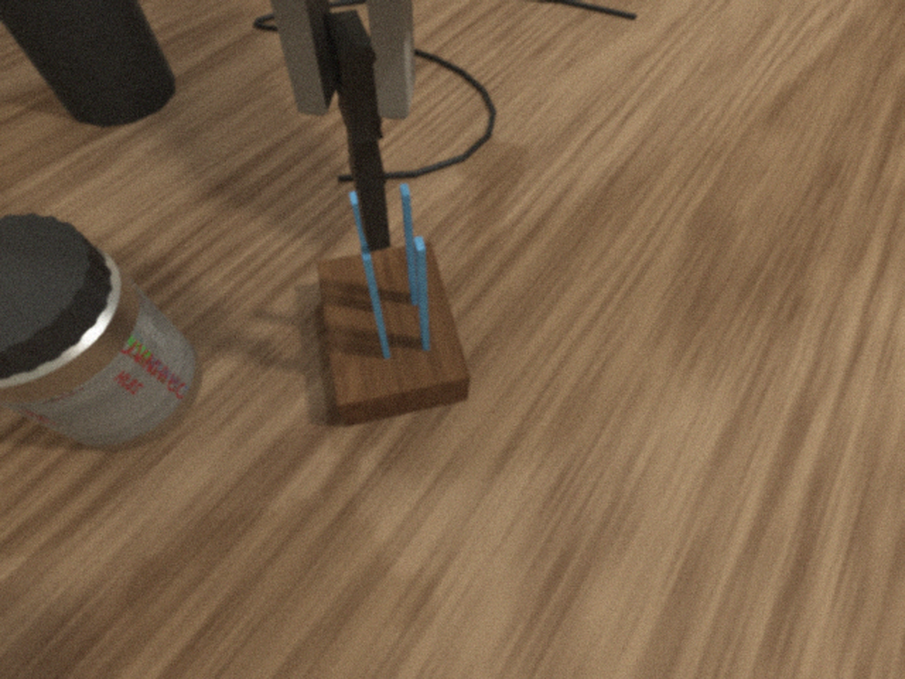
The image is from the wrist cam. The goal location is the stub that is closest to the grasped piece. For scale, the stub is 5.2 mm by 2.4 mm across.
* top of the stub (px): [365, 252]
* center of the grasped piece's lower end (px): [376, 238]
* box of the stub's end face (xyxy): [360, 245, 371, 260]
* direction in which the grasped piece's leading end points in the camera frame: [-0.04, 0.49, 0.87]

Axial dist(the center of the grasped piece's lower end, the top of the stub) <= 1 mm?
yes
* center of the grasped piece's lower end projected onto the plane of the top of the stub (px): [376, 240]
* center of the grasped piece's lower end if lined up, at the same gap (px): [365, 251]

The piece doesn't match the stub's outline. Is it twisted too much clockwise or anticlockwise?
anticlockwise

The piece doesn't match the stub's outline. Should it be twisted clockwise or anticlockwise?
clockwise

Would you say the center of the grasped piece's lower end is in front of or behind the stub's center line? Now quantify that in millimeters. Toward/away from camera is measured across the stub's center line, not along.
4.0 mm behind

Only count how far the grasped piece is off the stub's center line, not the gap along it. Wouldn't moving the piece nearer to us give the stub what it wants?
Yes

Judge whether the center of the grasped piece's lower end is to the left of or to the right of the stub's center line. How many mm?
3.9 mm right

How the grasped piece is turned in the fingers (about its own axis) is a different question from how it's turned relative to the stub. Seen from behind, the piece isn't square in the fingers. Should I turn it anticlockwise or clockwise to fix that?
clockwise

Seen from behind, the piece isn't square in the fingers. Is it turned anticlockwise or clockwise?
anticlockwise

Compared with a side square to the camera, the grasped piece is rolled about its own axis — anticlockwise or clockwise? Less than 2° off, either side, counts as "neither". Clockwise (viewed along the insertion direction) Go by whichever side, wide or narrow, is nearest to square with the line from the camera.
anticlockwise

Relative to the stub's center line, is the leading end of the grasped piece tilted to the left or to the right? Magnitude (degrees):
1° left
